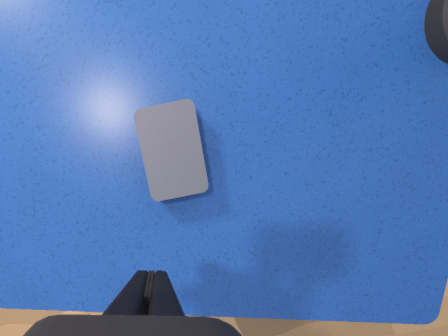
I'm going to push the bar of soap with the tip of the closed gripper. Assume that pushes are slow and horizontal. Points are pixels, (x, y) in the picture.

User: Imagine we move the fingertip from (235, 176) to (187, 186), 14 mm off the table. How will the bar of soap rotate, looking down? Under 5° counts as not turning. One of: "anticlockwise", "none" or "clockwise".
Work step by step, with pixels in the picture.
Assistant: In the picture, it goes mostly left.
The center of mass is at (171, 151).
The push's line passes below the center of mass.
Pushing left, below the center of mass, turns it clockwise.
Answer: clockwise
